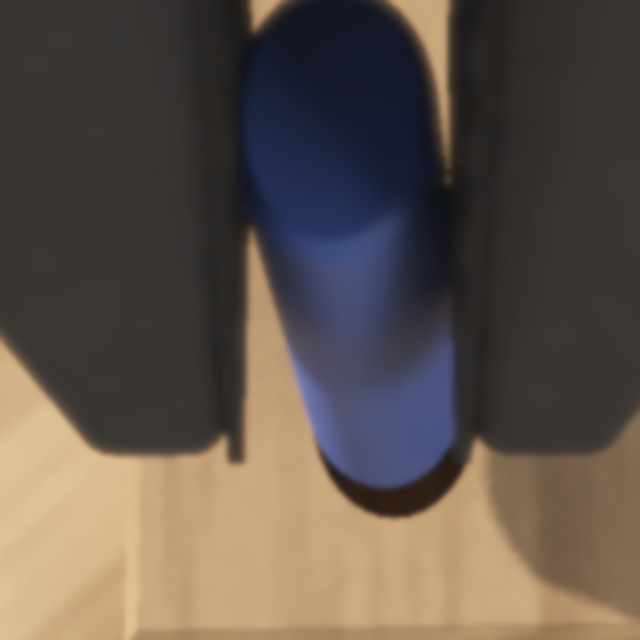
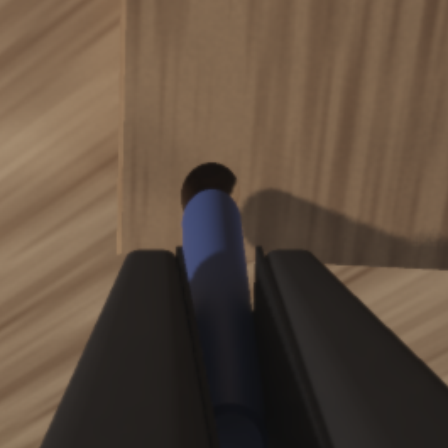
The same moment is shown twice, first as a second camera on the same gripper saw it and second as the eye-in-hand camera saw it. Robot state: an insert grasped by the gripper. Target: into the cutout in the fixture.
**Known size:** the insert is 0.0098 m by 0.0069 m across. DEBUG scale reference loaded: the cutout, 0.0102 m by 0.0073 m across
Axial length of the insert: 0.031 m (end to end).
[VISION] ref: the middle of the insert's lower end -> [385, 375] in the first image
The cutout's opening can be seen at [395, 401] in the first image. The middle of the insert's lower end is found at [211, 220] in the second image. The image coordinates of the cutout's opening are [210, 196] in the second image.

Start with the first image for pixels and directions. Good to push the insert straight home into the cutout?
Yes. It's lined up and straight, so guide it straight in.
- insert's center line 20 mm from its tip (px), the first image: [355, 222]
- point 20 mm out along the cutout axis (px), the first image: [363, 259]
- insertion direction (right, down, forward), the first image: [0.05, 0.36, 0.93]
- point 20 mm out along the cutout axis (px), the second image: [219, 317]
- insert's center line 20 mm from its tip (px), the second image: [221, 350]
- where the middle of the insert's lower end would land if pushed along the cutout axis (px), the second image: [209, 197]
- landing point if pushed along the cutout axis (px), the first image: [392, 403]
